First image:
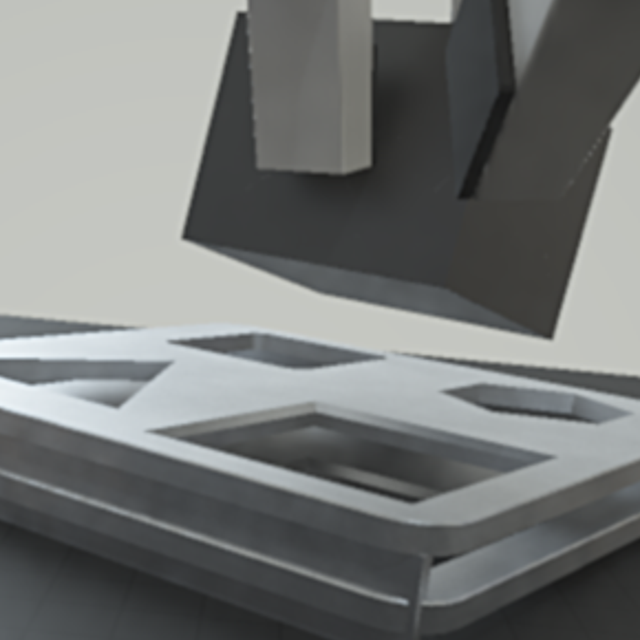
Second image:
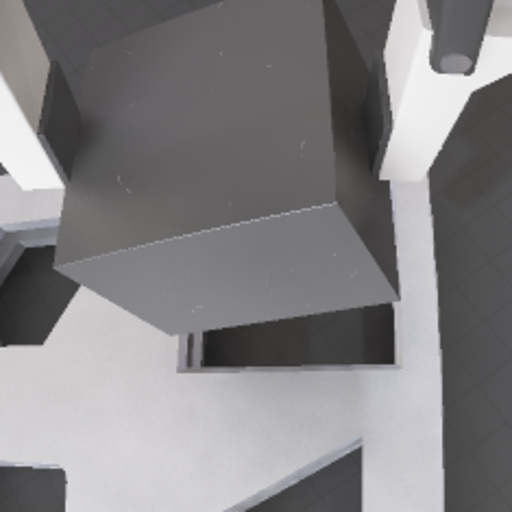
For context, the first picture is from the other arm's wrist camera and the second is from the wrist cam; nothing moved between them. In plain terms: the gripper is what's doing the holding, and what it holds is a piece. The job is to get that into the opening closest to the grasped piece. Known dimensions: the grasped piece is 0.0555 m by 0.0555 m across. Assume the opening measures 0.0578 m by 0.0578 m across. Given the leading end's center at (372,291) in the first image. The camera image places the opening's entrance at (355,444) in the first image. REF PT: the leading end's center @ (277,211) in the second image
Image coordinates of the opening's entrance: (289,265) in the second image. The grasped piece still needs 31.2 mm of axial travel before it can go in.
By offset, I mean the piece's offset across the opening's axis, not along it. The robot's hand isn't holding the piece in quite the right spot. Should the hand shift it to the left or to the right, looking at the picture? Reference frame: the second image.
It should shift it to the left.
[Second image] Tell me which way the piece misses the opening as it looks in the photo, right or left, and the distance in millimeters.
Right, 2 millimeters
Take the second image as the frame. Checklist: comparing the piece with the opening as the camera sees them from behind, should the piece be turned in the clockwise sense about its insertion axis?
Yes
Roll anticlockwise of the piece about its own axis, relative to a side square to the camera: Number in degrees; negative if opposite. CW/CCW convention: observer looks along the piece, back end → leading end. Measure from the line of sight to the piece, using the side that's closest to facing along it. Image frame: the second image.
-34
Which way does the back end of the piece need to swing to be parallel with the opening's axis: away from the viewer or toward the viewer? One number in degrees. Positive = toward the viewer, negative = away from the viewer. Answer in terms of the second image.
+6
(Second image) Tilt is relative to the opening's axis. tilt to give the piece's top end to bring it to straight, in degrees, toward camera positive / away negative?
+6°
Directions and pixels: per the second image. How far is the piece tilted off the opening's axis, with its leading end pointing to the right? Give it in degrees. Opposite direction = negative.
+12
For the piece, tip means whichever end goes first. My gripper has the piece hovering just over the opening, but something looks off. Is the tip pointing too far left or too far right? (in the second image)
Too far right.
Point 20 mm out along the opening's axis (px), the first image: (367,347)
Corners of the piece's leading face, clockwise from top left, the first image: (180,239), (443,288), (552,341), (320,294)
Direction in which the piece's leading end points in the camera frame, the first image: [-0.25, 0.96, 0.11]
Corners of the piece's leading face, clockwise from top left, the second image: (182,145), (379,94), (400,301), (170,336)
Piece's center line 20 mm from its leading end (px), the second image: (240,168)
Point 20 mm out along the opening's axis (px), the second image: (276,234)
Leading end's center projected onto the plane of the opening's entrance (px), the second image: (296,262)
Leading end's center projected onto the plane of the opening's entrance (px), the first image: (353,446)
